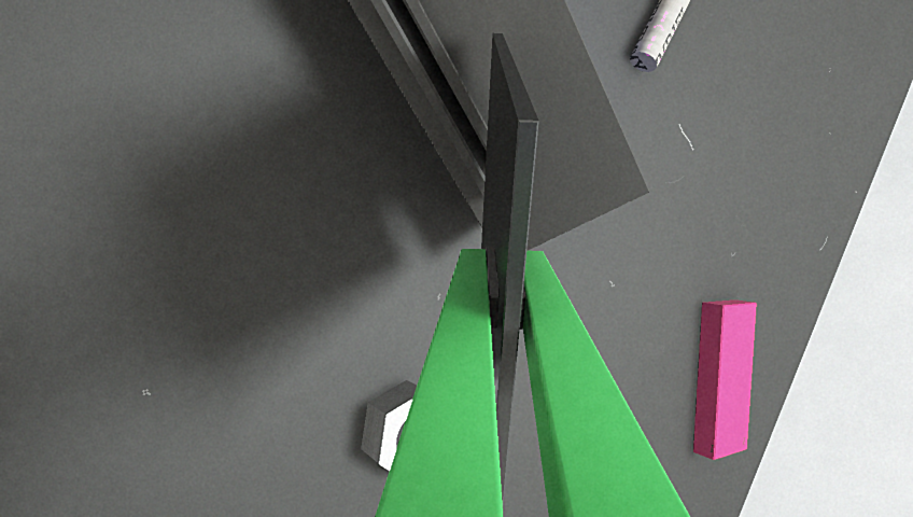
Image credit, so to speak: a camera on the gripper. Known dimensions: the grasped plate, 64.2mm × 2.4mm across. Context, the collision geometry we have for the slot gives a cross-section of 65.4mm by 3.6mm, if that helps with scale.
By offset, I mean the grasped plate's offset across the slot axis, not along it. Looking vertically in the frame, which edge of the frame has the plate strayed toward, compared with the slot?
The bottom edge

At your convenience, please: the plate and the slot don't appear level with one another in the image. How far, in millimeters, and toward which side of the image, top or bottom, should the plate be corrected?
Toward the top, 21.0 mm

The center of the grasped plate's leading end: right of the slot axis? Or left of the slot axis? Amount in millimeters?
right, 13.8 mm

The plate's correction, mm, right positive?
-13.8 mm

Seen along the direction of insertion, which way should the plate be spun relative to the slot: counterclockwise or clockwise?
It should be spun counterclockwise.

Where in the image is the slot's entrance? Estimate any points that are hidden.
(437, 78)

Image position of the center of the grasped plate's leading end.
(490, 162)

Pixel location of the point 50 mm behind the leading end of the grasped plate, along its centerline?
(498, 245)

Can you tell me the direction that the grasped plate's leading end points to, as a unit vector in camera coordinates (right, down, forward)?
[0.02, -0.46, 0.89]

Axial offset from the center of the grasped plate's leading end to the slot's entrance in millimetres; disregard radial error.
Hard to tell when looking along the axis: about 0 to 4 mm. A side view would help.

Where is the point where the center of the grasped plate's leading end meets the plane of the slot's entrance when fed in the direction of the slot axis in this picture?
(490, 159)

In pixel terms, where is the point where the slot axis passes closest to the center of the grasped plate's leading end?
(437, 80)

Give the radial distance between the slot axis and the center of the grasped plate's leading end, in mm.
25.2 mm

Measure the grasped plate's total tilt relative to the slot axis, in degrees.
0 degrees
